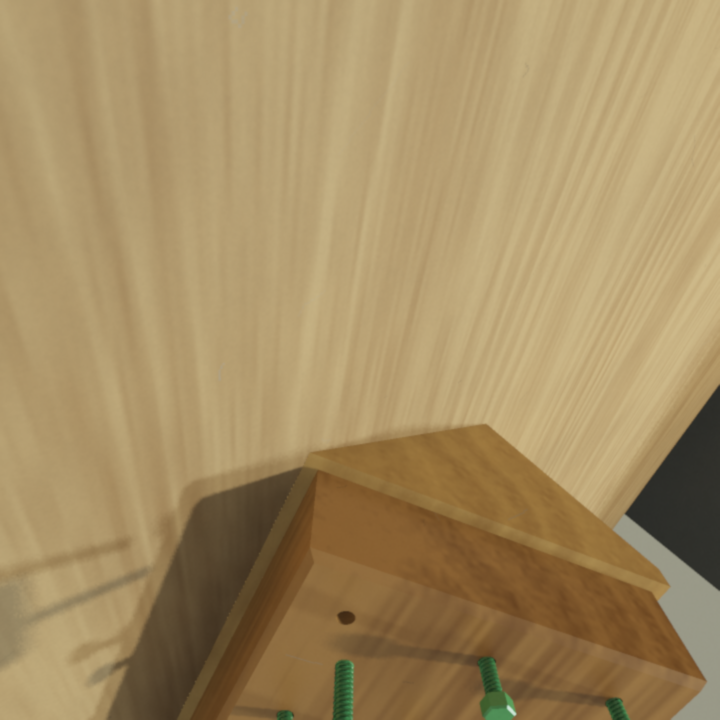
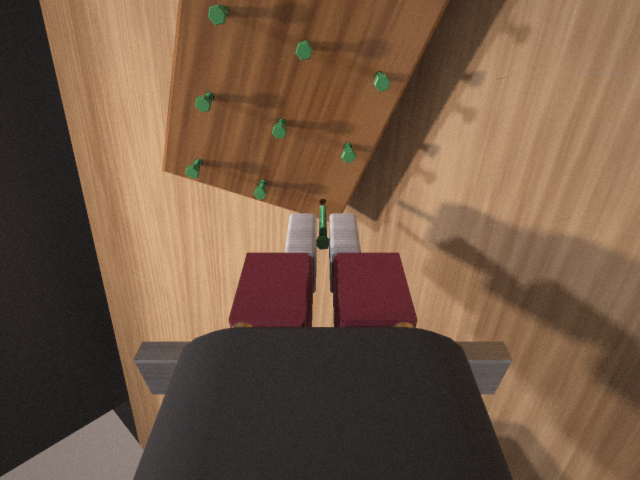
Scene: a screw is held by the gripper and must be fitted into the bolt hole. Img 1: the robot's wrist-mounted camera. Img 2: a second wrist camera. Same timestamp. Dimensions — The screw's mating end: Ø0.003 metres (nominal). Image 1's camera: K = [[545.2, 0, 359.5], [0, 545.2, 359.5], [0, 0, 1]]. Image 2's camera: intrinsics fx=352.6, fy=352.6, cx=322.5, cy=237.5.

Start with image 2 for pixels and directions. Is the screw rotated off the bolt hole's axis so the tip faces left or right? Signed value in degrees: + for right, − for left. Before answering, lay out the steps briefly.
Tip at [322, 208]
20 mm back along its center line: [322, 236]
If it were straight, that would be at [322, 238]
The difference has a component of 0.5 px right
At about 2.68 px/mm, that's 0.5 / 2.68 = 0.2 mm
Its tail end leans asin(0.2 / 20) = 1° that way, so its tip points left
Answer: -1

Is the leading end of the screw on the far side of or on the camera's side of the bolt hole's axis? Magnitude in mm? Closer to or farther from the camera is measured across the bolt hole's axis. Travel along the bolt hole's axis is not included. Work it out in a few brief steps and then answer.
Image 2: tip at [322, 208], bolt hole at [323, 201]
Image 1: tip at [344, 664], bolt hole at [345, 617]
Let g be the gap along the axis, d the offset away from image 2's camera, and s the offset to the right in image 2
s ≈ 0.0 mm
In image 2 it looks 2.6 mm out along the axis: 0.55 g + 0.84 d = 2.6
In image 1 it looks 6.6 mm out along the axis: 0.76 g - 0.64 d - 0.04 s = 6.6
Solving: g = 7.3 mm, d = -1.7 mm
Answer: Camera's side, 1.7 mm

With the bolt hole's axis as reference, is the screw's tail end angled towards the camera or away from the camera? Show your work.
Tip at [322, 208]
20 mm back along its center line: [322, 236]
If it were straight, that would be at [322, 238]
The difference has a component of 1.8 px towards the camera
At about 2.08 px/mm, that's 1.8 / 2.08 = 0.9 mm
Its tail end leans asin(0.9 / 20) = 3° that way, so its tip points away from the camera
Answer: Towards
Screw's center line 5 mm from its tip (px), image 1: [343, 697]
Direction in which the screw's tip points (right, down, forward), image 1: [0.00, -0.45, 0.89]
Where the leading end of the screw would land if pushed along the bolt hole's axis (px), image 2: [323, 198]
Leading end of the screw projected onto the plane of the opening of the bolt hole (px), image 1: [345, 624]

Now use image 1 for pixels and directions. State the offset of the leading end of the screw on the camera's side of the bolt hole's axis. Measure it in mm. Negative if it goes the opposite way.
-1.6

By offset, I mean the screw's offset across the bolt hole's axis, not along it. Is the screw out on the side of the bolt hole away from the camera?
Yes
